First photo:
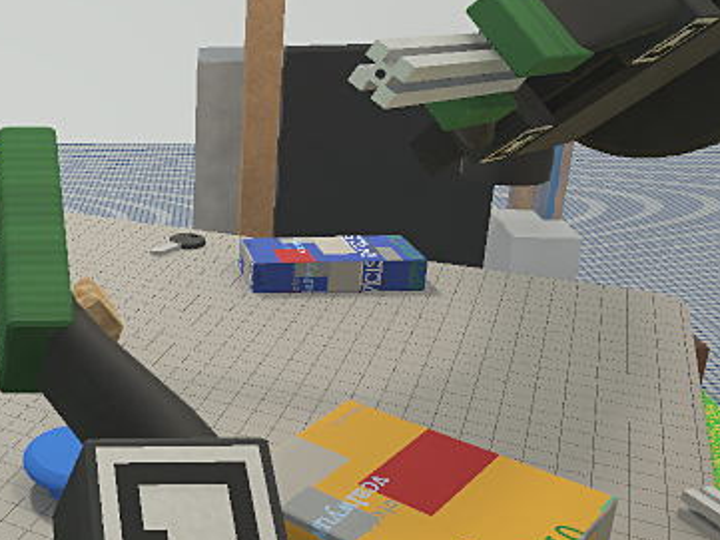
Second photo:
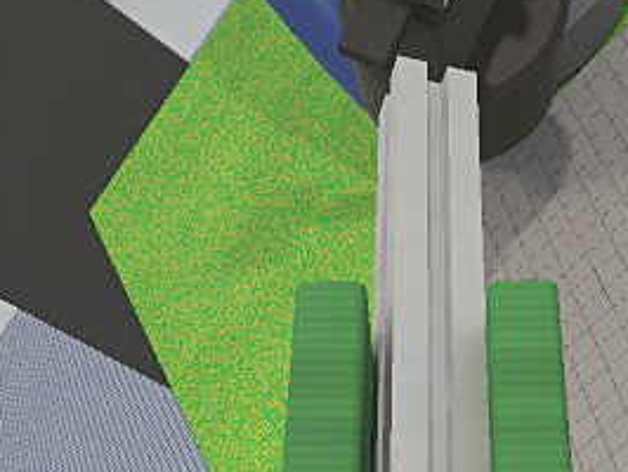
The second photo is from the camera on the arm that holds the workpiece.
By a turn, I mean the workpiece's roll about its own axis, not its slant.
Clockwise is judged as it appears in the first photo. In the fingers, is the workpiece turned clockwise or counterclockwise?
counterclockwise

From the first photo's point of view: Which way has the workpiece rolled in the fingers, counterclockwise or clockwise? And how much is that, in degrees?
15.9 degrees counterclockwise

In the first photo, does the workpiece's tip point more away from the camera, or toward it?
toward

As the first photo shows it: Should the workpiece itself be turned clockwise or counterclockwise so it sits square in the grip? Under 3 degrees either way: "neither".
clockwise

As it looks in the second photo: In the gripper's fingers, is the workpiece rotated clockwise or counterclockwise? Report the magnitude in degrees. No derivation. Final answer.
15.9 degrees clockwise
